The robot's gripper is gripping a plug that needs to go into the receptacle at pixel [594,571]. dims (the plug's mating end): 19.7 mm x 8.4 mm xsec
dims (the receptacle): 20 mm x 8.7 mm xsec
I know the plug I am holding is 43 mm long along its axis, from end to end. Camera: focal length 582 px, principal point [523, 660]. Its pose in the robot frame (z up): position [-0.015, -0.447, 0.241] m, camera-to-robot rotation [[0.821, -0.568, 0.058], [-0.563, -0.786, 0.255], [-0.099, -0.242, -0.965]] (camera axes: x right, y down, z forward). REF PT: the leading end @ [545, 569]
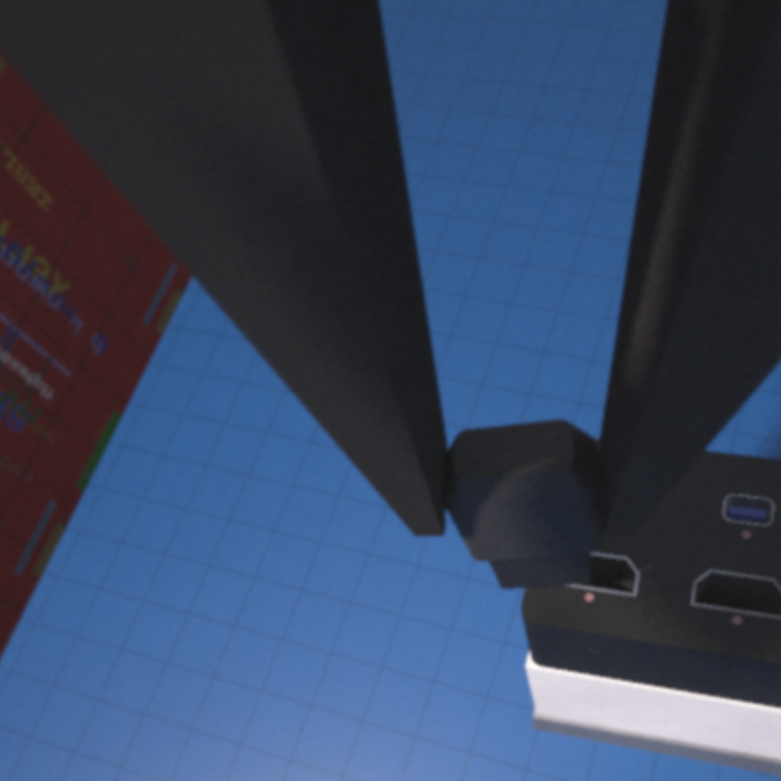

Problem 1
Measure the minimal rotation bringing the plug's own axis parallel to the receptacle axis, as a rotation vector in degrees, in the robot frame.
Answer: [0, 5, 0]
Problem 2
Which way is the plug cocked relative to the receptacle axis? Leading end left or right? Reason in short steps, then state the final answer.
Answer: Leading end at [545, 569]
30 mm back along its center line: [525, 495]
If it were straight, that would be at [537, 487]
The difference has a component of 12.5 px left
At about 5.74 px/mm, that's 12.5 / 5.74 = 2.2 mm
Its back end leans asin(2.2 / 30) = 4° that way, so its leading end points right
Answer: Right
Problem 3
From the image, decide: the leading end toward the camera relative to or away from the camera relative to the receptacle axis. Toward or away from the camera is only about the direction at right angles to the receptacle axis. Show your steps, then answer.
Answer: Leading end at [545, 569], receptacle at [594, 571]
Gap along the axis ≈ 10.4 mm
Pushed straight in, it lands at [547, 590]
Its miss has a component of 18.0 px toward the camera
Scale that way ≈ 3.75 px/mm
Offset = 18.0 / 3.75 = 4.8 mm
Answer: Toward
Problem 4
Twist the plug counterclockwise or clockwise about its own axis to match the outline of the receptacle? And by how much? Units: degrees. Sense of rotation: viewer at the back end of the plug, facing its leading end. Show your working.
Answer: Across its leading end, its midline runs from [502, 572] to [589, 566]
Matched to the receptacle, that would run from [503, 564] to [589, 574]
So it's rolled about 12° counterclockwise
Answer: Clockwise, 12°
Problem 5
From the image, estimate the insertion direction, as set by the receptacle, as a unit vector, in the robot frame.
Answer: [-0.06, -0.06, -1.00]
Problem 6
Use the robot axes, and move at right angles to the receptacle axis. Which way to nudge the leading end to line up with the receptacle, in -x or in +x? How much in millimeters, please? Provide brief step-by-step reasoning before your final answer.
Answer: Move right ≈ 11.3 mm, along [0.82, -0.58, -0.02]
Move away from the camera ≈ 4.8 mm, along [0.57, 0.81, -0.09]
x: 11.3 × 0.82 + 4.8 × 0.57 = 12.0 mm
Answer: +x, 12.0 mm
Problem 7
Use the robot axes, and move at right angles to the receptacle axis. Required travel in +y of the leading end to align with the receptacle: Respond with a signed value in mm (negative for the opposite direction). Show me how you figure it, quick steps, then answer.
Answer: Move right ≈ 11.3 mm, along [0.82, -0.58, -0.02]
Move away from the camera ≈ 4.8 mm, along [0.57, 0.81, -0.09]
y: 11.3 × -0.58 + 4.8 × 0.81 = -2.7 mm
Answer: -2.7
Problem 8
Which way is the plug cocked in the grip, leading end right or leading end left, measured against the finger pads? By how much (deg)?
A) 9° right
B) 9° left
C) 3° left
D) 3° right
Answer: A
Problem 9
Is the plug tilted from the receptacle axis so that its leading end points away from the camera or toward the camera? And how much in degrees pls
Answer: Away, 3°
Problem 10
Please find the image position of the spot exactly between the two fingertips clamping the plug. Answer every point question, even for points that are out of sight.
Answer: [523, 494]
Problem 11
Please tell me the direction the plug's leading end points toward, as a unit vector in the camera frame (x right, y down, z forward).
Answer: [0.15, 0.28, 0.95]
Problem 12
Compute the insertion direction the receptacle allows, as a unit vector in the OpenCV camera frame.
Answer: [0.08, 0.33, 0.94]
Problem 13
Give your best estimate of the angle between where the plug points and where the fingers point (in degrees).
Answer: 9°
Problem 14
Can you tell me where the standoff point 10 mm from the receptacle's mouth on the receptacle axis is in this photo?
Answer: [596, 550]
